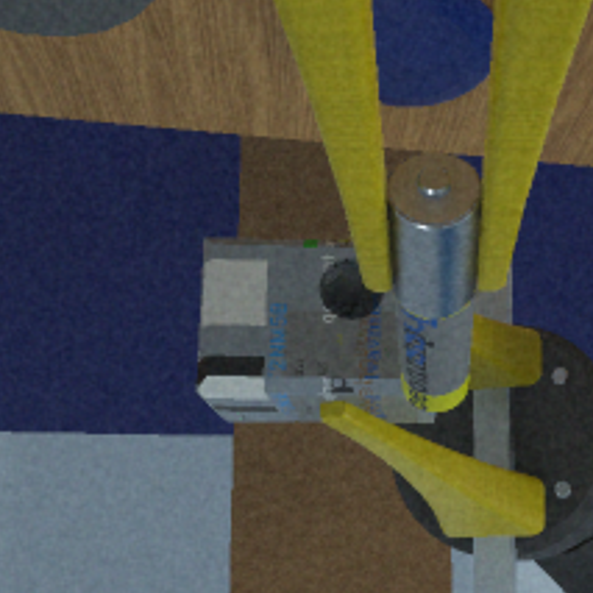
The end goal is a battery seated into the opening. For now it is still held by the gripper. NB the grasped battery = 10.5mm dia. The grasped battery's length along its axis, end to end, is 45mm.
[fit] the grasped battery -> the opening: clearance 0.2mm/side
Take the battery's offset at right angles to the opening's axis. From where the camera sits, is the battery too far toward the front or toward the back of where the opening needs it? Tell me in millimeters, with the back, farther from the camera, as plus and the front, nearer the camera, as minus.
-18.6 mm
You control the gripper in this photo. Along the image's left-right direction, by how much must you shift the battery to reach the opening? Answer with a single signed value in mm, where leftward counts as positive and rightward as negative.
+13.1 mm
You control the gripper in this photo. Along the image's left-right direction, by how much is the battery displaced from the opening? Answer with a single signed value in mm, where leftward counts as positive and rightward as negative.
-13.1 mm
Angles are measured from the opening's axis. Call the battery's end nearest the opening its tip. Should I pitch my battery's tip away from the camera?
Yes.
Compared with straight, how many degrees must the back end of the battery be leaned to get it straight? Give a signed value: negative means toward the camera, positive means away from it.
-13.5°
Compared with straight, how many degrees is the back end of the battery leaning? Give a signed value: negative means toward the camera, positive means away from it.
+13.5°
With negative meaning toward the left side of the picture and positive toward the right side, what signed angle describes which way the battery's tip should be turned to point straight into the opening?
-2.1°
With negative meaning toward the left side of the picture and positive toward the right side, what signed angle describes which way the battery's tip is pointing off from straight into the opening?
+2.1°
